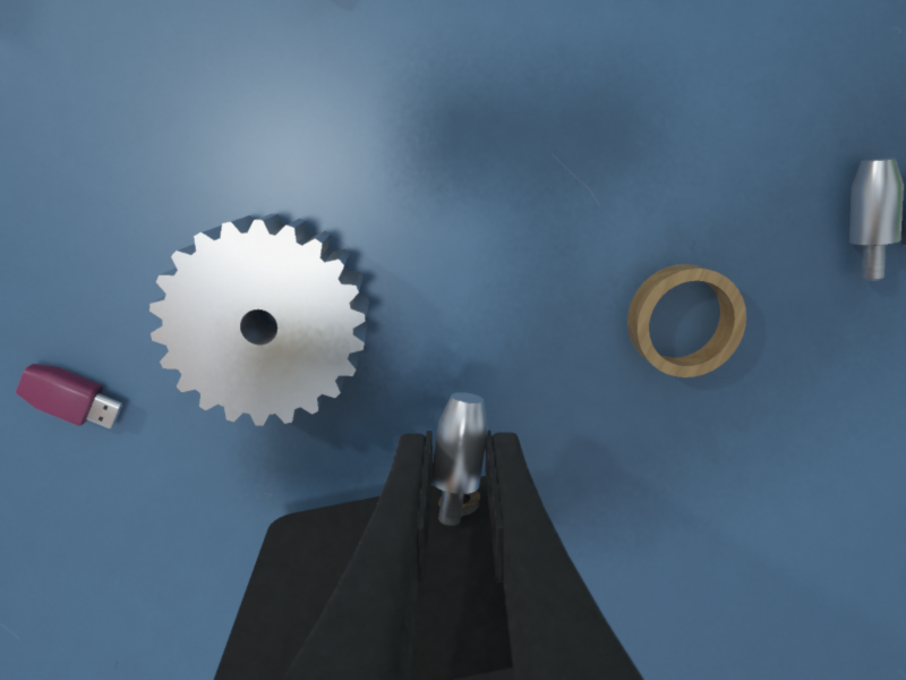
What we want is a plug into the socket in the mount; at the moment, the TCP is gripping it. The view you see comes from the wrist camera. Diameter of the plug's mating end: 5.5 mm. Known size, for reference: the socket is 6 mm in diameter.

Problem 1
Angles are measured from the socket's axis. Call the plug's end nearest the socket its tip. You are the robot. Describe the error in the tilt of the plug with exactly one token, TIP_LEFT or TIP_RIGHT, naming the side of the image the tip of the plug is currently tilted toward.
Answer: TIP_LEFT
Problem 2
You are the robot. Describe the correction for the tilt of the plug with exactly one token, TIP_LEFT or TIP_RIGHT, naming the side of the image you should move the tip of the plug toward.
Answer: TIP_RIGHT
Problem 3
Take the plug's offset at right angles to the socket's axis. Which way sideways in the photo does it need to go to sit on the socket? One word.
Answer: right
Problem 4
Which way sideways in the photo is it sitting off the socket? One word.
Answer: left
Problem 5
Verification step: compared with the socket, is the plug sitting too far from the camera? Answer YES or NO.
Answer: NO
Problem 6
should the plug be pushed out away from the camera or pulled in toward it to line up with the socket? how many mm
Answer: pushed out away from the camera, 11.5 mm
